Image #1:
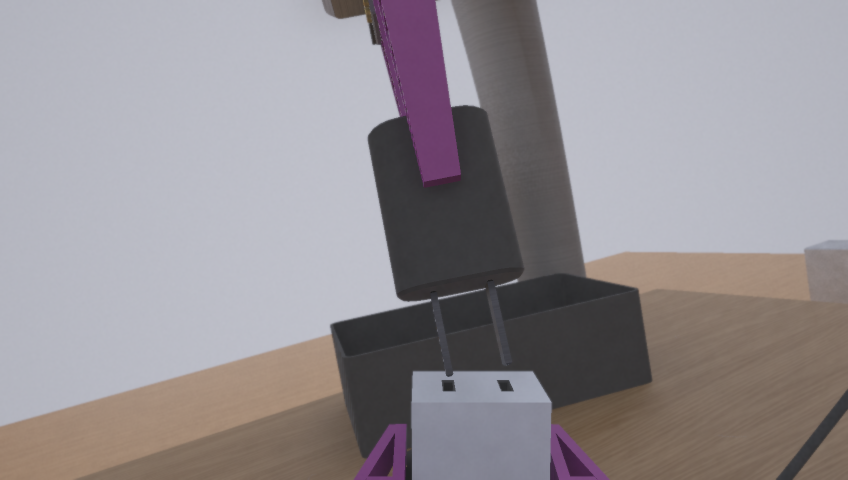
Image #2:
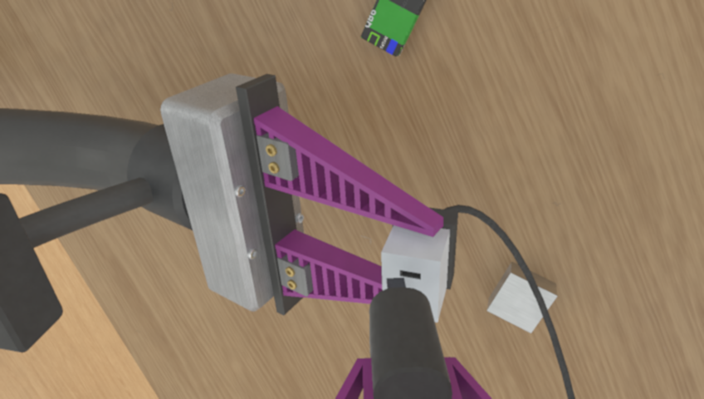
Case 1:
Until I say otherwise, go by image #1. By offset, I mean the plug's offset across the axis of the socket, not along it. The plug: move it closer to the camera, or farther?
Farther

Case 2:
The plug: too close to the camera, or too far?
Too close

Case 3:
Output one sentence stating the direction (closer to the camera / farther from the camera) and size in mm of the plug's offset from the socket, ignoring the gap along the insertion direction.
The plug is 4.4 mm closer to the camera.

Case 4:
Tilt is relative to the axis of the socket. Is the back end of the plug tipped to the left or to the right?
left

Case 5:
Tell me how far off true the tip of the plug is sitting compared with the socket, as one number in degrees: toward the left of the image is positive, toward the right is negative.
-12.8°

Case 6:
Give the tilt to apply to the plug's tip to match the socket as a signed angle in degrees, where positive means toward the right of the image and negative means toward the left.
-12.8°

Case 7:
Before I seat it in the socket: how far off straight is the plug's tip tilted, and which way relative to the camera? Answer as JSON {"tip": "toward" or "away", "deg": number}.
{"tip": "toward", "deg": 17.9}

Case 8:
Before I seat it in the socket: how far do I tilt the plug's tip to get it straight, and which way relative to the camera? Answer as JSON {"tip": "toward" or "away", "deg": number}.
{"tip": "away", "deg": 17.9}
